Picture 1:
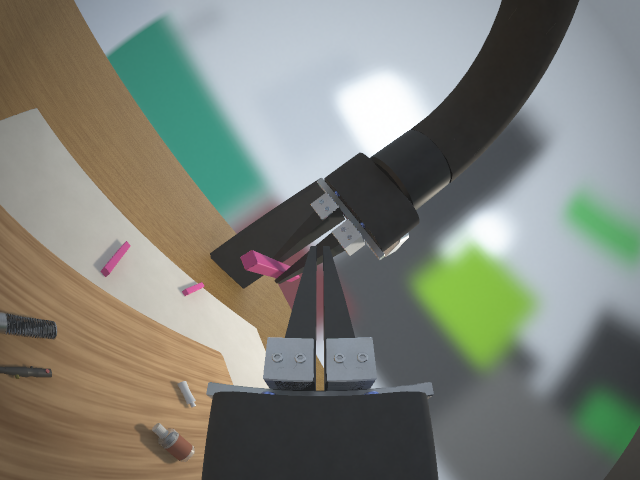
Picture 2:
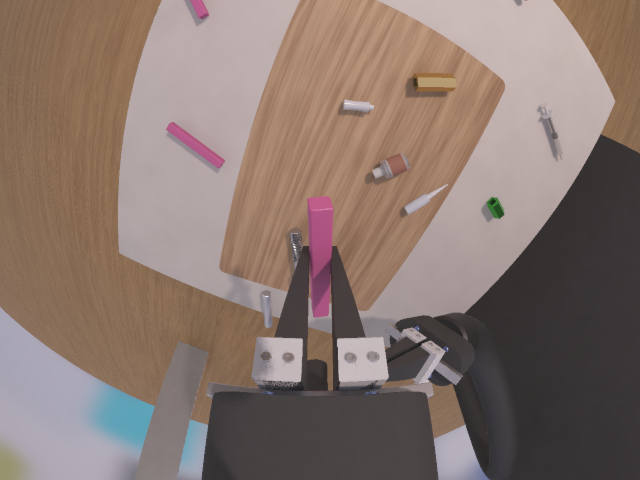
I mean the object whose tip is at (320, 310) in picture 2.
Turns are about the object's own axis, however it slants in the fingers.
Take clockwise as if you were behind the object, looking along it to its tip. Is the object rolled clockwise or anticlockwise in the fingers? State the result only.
anticlockwise

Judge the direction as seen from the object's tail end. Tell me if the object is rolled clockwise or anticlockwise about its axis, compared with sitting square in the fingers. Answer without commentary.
anticlockwise
